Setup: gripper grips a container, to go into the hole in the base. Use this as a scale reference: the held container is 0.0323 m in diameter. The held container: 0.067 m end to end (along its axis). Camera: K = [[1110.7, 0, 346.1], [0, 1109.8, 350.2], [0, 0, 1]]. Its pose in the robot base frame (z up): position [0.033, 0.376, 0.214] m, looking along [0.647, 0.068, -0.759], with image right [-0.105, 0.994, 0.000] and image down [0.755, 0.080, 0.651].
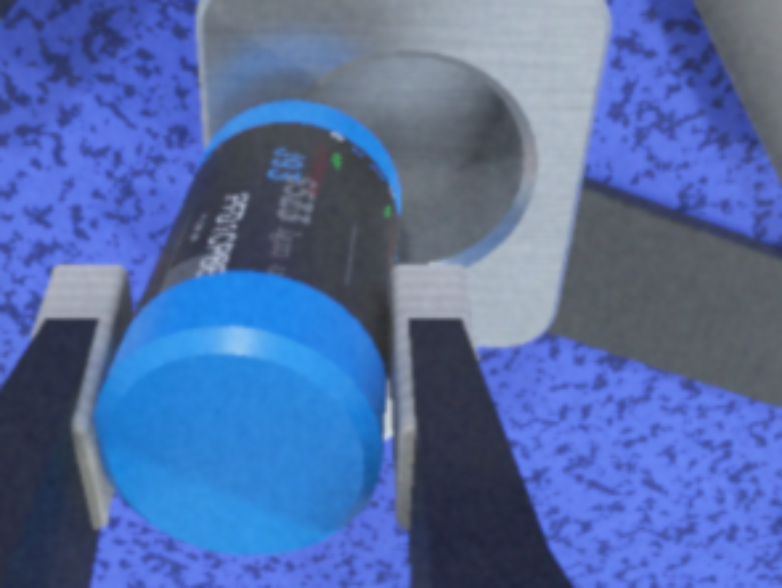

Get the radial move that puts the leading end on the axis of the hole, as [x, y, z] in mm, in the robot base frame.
[-1.4, 16.6, 0.0]
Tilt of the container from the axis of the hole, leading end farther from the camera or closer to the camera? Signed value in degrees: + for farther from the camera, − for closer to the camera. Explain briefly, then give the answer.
Leading end at [299, 193]
50 mm back along its center line: [255, 373]
If it were straight, that would be at [285, 411]
The difference has a component of 35.3 px closer to the camera
At about 5.99 px/mm, that's 35.3 / 5.99 = 5.9 mm
Its rear end leans asin(5.9 / 50) = 7° that way, so its leading end points farther from the camera
Final answer: 7
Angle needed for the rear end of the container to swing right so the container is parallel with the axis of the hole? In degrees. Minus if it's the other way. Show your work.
Leading end at [299, 193]
50 mm back along its center line: [255, 373]
If it were straight, that would be at [285, 411]
The difference has a component of 28.0 px left
At about 8.13 px/mm, that's 28.0 / 8.13 = 3.4 mm
Its rear end leans asin(3.4 / 50) = 4° that way, so its leading end points right
Final answer: 4
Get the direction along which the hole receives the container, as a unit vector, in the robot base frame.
[0.00, 0.00, -1.00]
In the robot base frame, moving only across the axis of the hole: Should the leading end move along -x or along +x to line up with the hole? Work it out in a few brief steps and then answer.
Move right ≈ 16.7 mm, along [-0.11, 0.99, 0.00]
Move farther from the camera ≈ 0.5 mm, along [0.99, 0.11, 0.00]
x: 16.7 × -0.11 + 0.5 × 0.99 = -1.3 mm
Final answer: -x
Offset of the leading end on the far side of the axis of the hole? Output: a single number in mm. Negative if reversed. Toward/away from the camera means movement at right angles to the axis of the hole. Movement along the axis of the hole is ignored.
-0.5
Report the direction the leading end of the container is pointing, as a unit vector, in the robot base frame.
[0.11, 0.08, -0.99]
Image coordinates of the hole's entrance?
[402, 176]
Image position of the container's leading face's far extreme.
[301, 270]
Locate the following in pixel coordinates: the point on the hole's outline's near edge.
[405, 62]
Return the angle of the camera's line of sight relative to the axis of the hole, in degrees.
32°
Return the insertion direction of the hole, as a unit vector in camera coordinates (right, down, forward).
[0.00, -0.65, 0.76]
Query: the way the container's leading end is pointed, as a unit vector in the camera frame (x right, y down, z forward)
[0.07, -0.56, 0.83]
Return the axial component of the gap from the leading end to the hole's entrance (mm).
5.8 mm
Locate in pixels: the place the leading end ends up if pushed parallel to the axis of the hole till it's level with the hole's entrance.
[300, 174]
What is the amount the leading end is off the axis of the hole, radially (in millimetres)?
16.7 mm
